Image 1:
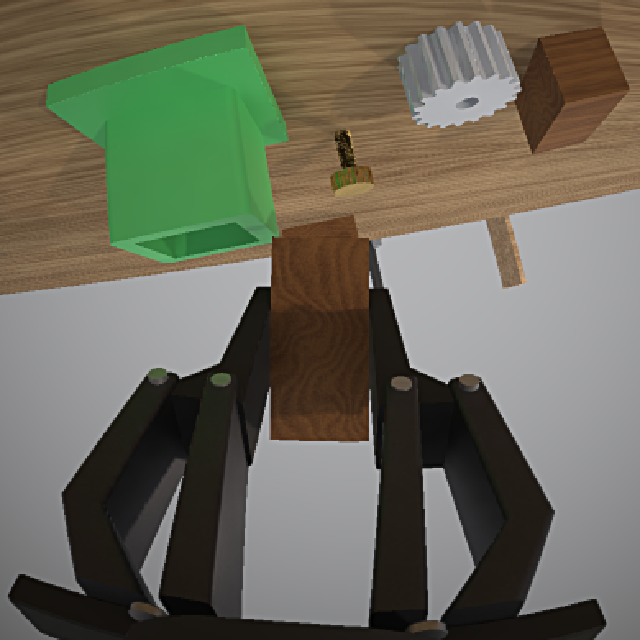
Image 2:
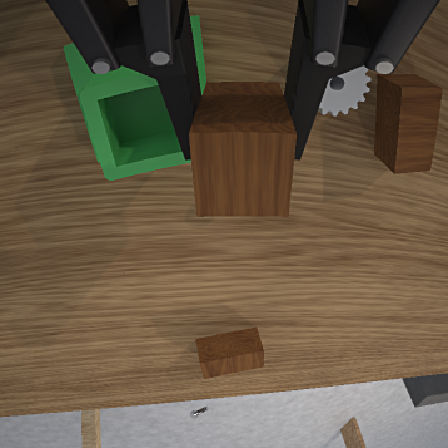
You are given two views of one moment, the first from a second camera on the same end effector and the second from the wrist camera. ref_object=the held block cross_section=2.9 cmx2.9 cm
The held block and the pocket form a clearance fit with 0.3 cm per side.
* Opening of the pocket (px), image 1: [201, 242]
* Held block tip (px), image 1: [322, 244]
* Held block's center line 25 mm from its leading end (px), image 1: [322, 321]
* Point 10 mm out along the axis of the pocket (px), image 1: [205, 270]
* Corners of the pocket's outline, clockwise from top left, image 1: [133, 243], [235, 222], [260, 241], [175, 258]
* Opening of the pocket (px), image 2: [145, 124]
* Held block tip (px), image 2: [242, 112]
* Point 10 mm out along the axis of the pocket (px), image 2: [145, 132]
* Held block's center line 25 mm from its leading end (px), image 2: [242, 132]
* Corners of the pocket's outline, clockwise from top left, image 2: [97, 100], [179, 81], [190, 150], [116, 166]
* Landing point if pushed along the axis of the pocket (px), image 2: [238, 106]
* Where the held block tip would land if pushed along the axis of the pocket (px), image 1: [317, 217]
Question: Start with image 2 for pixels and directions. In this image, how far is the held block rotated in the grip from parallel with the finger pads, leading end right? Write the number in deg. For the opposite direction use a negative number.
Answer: 0
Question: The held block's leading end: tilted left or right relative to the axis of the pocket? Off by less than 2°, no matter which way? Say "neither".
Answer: Right
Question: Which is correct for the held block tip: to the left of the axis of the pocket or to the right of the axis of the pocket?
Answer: Right
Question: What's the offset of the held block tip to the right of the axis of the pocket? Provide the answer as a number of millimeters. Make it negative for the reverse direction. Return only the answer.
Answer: 41.0
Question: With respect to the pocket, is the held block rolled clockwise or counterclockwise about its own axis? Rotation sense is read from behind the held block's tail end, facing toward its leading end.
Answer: Clockwise
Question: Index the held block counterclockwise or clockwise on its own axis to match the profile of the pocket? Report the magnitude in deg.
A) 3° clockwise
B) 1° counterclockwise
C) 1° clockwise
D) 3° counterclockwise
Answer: D
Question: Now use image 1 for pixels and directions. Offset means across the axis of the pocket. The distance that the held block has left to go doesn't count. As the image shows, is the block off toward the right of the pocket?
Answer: Yes
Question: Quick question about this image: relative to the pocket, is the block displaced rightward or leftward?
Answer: It's displaced rightward.
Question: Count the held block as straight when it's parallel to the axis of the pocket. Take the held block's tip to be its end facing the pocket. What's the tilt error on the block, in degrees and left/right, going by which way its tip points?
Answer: 12° right
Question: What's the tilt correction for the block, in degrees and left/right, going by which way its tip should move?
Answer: 12° left
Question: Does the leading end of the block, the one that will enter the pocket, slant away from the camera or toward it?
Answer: toward
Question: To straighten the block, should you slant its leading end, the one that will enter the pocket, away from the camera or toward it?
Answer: away
